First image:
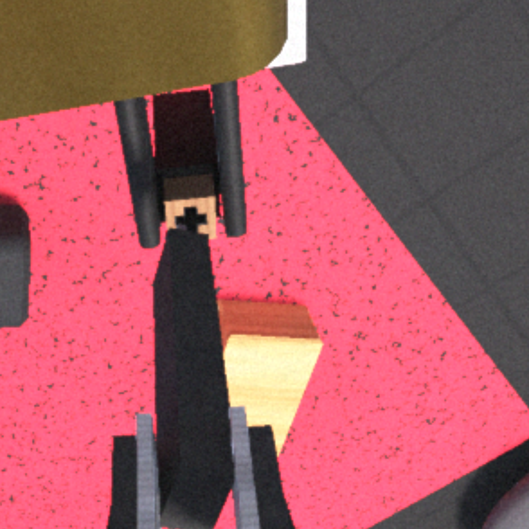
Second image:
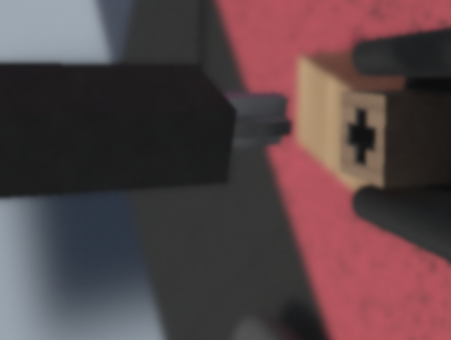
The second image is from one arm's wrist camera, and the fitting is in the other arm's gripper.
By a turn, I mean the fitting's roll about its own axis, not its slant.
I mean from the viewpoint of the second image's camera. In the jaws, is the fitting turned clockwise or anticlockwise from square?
clockwise
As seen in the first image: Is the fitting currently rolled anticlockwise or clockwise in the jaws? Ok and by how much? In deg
18 degrees clockwise
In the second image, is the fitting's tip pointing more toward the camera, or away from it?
away
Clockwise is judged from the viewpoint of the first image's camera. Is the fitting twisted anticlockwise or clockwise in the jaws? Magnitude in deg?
18 degrees clockwise
